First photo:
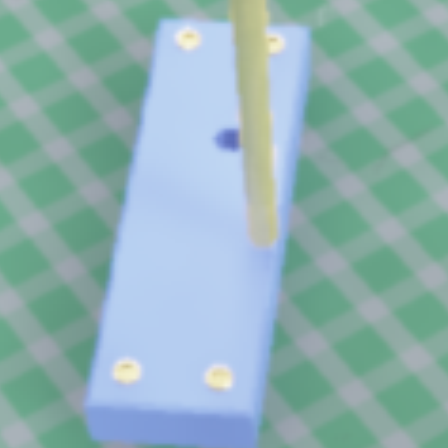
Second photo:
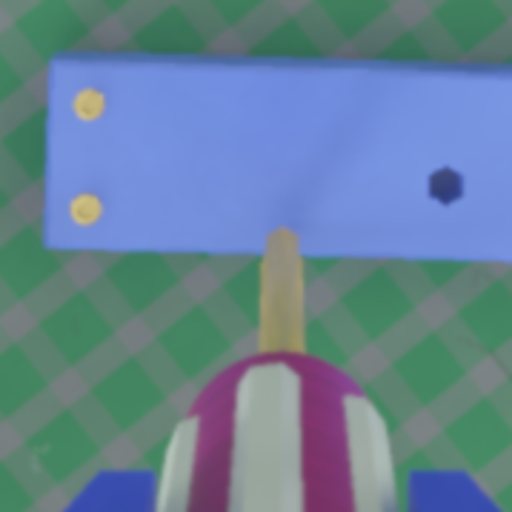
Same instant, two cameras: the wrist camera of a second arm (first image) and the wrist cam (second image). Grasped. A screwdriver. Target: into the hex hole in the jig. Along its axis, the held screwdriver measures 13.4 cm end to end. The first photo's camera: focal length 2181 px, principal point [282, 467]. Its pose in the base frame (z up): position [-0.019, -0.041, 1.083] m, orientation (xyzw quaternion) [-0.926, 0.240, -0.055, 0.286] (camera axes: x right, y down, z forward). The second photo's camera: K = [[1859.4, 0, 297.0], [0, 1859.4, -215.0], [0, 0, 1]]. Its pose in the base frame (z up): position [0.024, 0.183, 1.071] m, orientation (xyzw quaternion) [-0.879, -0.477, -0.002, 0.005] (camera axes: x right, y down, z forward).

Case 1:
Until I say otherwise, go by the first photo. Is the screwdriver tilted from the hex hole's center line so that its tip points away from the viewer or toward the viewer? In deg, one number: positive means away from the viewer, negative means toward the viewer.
0
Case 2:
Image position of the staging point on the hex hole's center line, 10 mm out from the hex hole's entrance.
[226, 94]
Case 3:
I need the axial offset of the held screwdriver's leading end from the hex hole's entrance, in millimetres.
2 mm
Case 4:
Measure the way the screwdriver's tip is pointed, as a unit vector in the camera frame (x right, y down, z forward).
[0.04, 0.56, 0.83]
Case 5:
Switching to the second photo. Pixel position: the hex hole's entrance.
[446, 185]
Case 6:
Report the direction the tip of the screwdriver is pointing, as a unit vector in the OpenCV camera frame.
[-0.01, 0.01, 1.00]
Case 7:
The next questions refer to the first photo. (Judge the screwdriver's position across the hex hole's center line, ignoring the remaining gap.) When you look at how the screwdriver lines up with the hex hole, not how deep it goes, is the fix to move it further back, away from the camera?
Yes
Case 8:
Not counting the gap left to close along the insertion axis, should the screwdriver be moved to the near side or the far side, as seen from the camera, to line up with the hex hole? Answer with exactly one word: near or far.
far
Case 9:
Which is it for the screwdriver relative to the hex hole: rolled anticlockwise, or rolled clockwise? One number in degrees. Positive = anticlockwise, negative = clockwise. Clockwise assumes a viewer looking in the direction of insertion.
2
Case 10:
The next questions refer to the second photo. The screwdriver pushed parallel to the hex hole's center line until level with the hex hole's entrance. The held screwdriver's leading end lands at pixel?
[282, 240]
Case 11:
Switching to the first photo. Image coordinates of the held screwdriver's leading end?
[263, 238]
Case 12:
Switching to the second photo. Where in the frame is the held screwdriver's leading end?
[282, 244]
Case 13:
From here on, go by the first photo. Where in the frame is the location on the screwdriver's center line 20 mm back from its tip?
[257, 149]
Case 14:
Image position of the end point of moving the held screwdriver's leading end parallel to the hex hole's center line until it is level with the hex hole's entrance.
[263, 246]
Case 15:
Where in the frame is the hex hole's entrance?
[230, 139]
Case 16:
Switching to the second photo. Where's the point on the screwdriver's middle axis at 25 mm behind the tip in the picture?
[282, 295]
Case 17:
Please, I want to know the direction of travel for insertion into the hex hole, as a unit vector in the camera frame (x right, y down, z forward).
[-0.01, 0.01, 1.00]
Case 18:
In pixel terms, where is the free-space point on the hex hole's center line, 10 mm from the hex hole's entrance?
[453, 202]
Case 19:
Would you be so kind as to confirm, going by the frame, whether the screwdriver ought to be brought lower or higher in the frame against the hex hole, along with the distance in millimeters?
Higher, 7 mm
